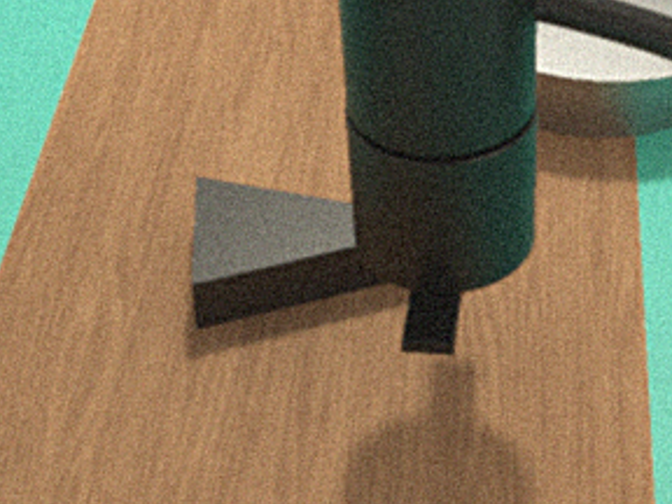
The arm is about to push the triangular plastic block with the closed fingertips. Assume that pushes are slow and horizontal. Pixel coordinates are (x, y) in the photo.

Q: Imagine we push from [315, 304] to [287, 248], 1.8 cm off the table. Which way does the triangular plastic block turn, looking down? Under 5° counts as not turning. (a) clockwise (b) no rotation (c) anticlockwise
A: b
